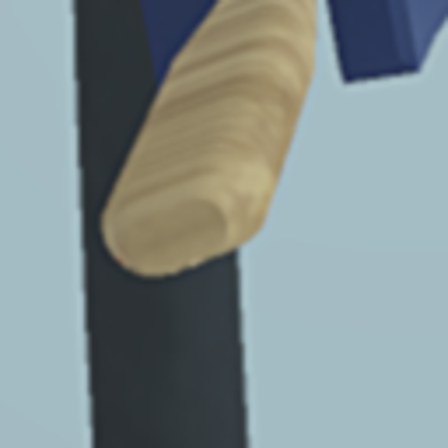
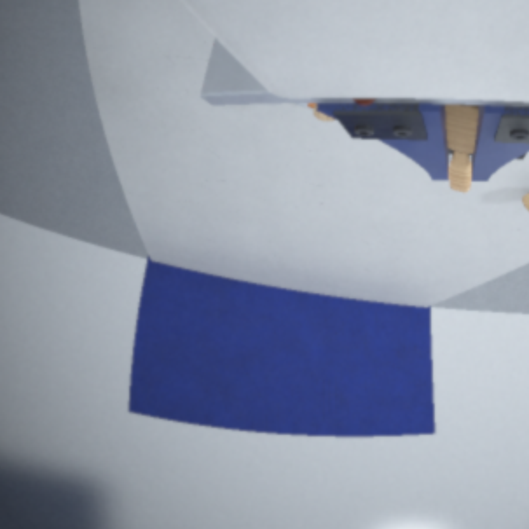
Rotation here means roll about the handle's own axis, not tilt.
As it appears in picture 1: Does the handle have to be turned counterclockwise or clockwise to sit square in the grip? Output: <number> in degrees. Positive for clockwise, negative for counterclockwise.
13
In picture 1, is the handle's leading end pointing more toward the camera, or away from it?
toward
